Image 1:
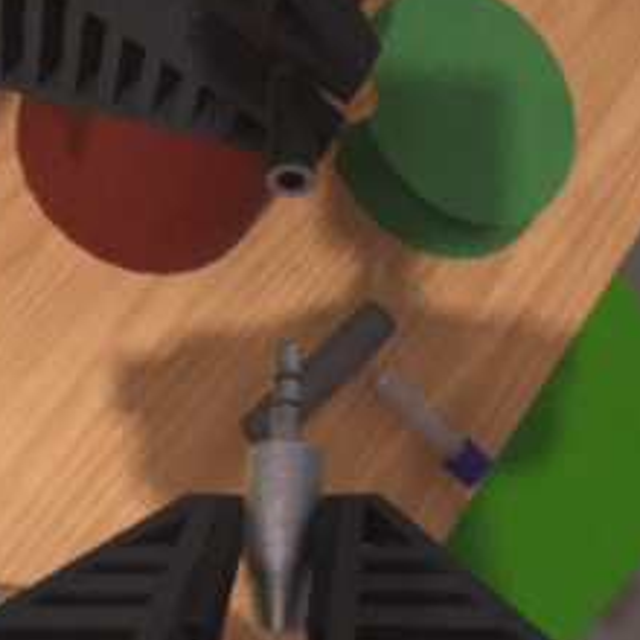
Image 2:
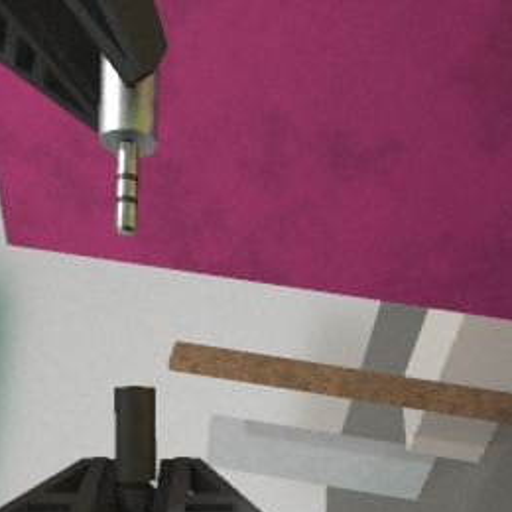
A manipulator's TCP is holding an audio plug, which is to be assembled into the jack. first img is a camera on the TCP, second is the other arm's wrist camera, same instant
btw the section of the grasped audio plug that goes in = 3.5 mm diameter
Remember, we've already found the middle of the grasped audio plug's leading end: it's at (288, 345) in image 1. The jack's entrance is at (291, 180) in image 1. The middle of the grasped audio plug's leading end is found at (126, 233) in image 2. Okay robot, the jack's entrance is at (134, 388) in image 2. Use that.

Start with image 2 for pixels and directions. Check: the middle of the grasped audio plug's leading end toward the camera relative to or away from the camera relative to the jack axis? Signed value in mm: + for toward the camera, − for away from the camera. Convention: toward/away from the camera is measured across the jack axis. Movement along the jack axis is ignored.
0.2

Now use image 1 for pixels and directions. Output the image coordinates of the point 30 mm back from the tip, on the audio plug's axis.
(281, 584)

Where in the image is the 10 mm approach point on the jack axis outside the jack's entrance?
(290, 246)

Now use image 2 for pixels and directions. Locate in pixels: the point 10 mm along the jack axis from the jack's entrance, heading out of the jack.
(133, 326)

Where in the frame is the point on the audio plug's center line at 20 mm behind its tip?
(129, 104)

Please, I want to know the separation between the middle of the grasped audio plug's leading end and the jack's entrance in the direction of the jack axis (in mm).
24.7 mm

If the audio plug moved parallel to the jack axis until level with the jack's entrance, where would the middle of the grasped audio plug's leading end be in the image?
(128, 388)

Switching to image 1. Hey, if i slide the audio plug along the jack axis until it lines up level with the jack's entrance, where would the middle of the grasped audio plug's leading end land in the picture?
(290, 176)
